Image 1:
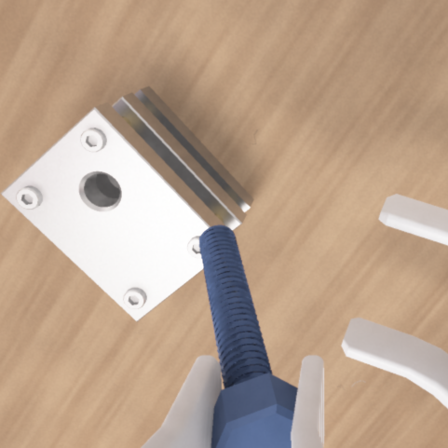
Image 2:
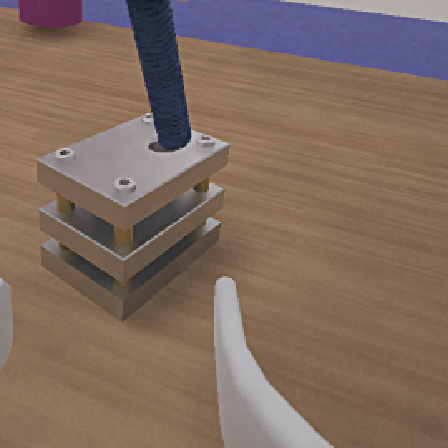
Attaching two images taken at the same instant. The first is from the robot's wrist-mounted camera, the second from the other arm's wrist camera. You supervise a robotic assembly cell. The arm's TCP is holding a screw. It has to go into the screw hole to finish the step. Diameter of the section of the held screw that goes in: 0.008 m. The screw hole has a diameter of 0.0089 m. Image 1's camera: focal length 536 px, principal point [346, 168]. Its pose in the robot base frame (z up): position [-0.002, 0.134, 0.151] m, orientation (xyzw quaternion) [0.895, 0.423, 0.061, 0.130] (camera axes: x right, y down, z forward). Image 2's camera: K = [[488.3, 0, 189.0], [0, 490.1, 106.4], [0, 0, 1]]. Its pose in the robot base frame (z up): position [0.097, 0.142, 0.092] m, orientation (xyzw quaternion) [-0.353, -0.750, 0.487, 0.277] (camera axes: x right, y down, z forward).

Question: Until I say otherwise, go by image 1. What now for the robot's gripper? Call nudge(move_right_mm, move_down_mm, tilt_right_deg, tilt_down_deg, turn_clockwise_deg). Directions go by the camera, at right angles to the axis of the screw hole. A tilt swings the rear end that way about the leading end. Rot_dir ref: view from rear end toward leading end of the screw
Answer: nudge(-32.6, -4.5, -19, -15, 0)
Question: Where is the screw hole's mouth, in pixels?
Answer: [100, 191]
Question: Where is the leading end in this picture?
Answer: [216, 238]
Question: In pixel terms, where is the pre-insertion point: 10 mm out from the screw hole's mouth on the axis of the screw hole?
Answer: [81, 206]
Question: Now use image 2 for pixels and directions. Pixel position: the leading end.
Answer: [174, 138]
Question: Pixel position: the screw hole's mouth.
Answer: [163, 144]
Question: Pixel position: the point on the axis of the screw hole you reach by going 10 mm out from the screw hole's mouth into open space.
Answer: [164, 114]
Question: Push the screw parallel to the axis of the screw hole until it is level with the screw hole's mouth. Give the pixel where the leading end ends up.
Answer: [170, 205]
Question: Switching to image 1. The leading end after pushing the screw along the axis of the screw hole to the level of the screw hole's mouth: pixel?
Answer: [233, 208]
